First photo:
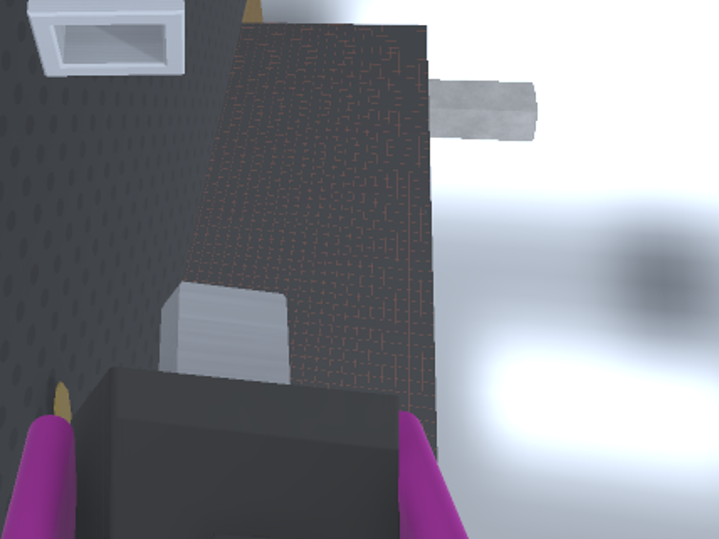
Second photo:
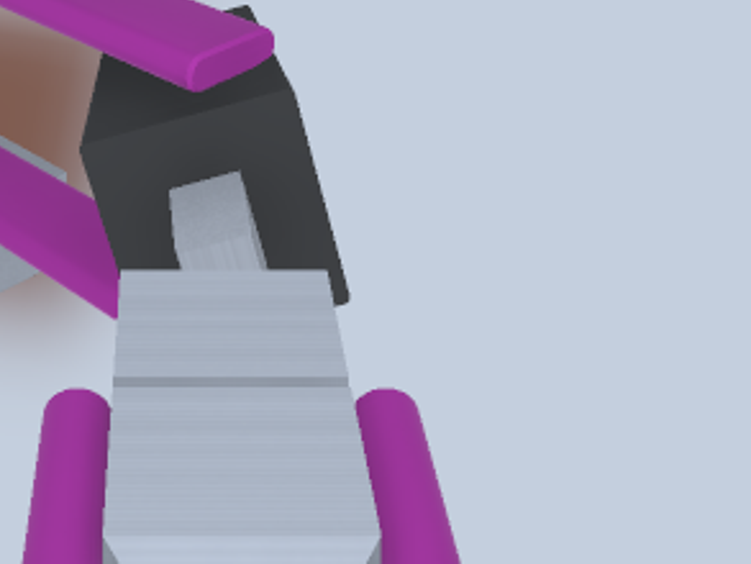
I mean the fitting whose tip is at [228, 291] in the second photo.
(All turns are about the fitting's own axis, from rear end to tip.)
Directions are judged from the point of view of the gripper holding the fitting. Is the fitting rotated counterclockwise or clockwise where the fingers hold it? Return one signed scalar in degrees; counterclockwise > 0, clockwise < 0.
-15

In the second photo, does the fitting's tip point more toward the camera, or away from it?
toward
